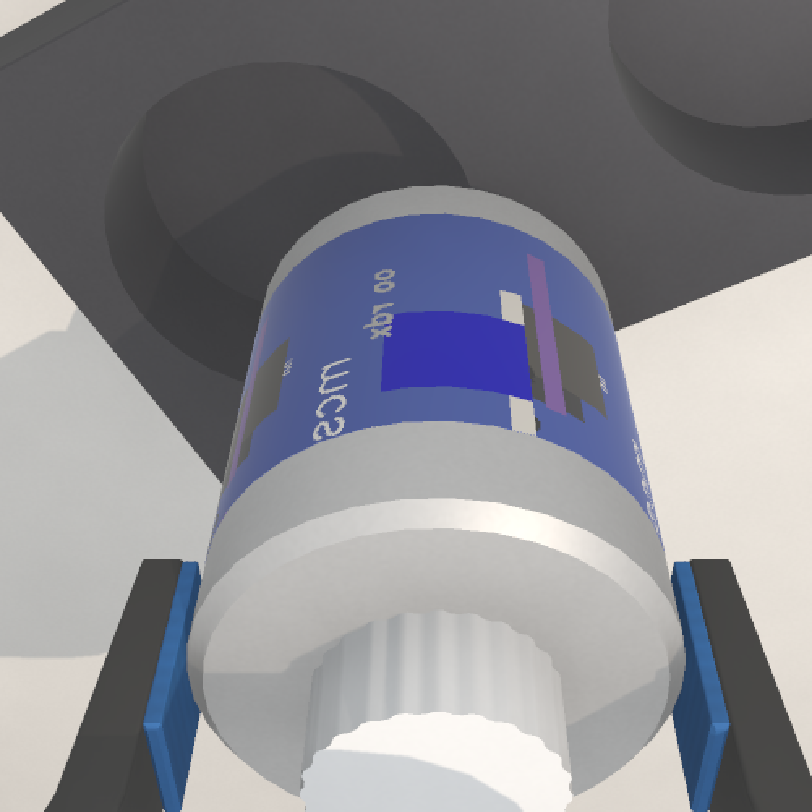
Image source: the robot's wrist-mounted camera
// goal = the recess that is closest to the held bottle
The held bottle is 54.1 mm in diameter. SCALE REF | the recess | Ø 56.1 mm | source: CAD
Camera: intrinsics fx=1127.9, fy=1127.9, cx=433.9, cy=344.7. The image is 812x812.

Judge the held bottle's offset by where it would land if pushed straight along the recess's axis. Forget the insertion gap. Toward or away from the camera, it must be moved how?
Toward the camera

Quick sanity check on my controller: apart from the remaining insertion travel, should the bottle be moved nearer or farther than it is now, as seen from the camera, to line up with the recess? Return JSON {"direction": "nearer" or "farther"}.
{"direction": "nearer"}

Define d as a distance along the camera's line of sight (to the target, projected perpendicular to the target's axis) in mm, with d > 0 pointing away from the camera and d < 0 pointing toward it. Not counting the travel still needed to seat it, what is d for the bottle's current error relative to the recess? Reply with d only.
12.2

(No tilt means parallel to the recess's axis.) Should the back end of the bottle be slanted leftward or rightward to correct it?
It should be slanted leftward.

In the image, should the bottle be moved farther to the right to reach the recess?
No

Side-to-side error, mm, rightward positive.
23.4 mm

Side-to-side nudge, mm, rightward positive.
-23.4 mm
